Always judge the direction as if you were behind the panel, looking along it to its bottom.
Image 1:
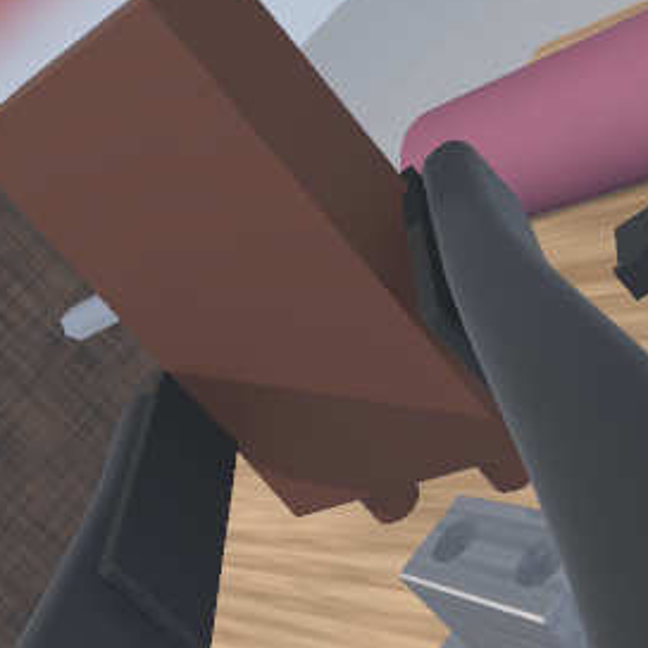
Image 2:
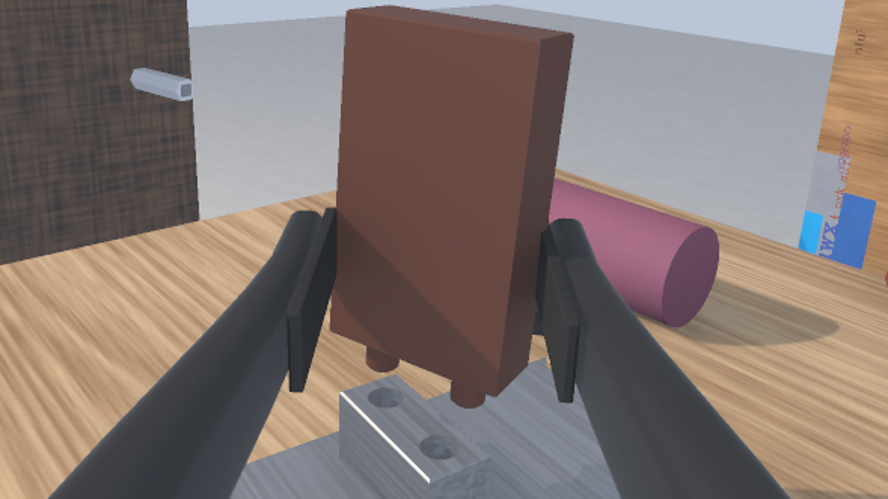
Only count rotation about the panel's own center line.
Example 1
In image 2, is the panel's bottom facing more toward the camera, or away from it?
Away
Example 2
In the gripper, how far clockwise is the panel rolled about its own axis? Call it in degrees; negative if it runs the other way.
+30
